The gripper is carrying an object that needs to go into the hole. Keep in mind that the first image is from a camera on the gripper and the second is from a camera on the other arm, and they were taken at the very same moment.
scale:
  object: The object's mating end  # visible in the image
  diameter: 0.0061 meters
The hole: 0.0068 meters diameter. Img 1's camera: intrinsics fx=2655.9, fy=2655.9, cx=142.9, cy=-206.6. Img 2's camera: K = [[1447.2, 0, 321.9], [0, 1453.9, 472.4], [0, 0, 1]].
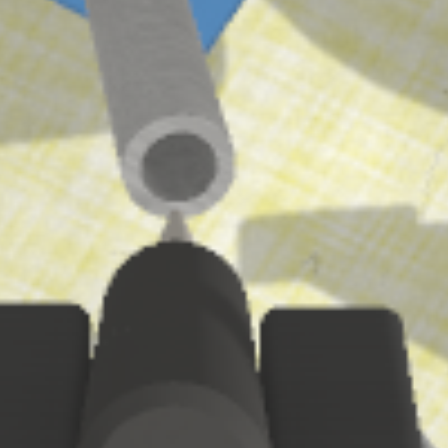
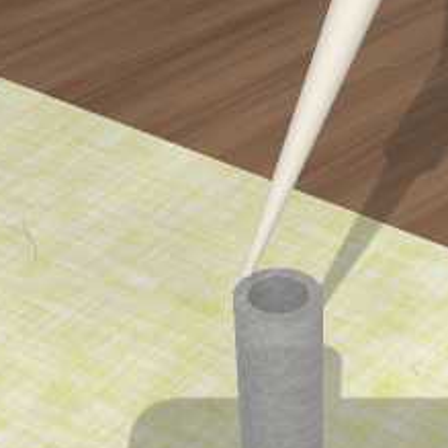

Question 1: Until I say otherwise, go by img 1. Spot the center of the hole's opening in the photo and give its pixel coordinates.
(178, 167)

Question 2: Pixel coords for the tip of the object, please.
(176, 216)

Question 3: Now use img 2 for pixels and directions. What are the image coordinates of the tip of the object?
(247, 273)

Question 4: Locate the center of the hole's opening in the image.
(278, 294)

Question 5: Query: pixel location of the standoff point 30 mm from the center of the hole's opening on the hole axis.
(271, 44)

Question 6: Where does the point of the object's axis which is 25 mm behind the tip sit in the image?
(327, 69)

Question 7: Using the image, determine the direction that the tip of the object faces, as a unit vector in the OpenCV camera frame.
[-0.36, 0.73, 0.58]

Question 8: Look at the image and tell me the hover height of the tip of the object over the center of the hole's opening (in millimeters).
2 mm

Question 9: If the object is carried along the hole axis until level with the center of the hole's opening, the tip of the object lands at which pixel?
(247, 291)

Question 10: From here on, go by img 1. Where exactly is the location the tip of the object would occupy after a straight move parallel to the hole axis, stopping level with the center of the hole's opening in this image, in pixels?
(173, 203)

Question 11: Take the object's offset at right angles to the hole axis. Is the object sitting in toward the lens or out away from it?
out

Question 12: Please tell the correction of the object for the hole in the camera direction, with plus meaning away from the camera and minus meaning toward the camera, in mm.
-3 mm

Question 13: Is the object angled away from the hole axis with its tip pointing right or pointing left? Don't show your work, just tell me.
Right

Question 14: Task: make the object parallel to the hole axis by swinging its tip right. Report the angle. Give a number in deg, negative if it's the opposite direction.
-2

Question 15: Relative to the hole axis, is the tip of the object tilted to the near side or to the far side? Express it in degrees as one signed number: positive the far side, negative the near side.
22

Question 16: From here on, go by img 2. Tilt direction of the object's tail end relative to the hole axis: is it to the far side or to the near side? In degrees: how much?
Far side, 4°
